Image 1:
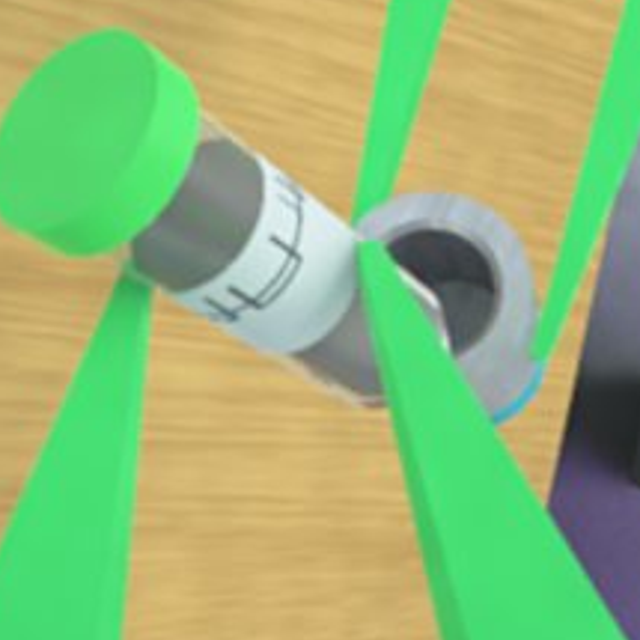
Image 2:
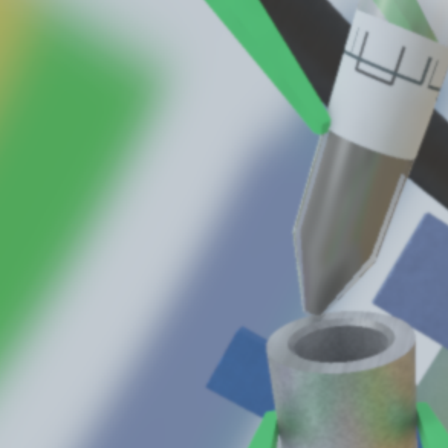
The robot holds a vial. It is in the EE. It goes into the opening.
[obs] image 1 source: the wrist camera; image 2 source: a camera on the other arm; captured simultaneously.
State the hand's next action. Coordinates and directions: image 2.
Tilt the vial's tail end 22° left and 5° farther from the camera, pivoting on its leading end. Move the vial 7 mm right and 17 mm closer to the camera. Then guide it straight in.
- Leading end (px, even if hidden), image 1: (440, 381)
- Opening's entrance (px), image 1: (427, 289)
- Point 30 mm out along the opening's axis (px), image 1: (403, 248)
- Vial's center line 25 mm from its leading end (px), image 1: (374, 336)
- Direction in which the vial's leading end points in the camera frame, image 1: [0.56, 0.42, 0.71]
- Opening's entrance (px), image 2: (341, 338)
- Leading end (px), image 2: (313, 313)
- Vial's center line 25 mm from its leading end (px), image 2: (338, 235)
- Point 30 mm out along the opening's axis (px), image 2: (332, 229)
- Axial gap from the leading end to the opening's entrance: 1 mm
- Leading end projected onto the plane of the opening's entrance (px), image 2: (313, 317)
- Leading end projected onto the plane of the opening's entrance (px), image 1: (441, 382)
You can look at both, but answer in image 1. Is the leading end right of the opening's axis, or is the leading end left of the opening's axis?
Right
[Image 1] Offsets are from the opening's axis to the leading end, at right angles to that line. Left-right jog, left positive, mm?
2 mm
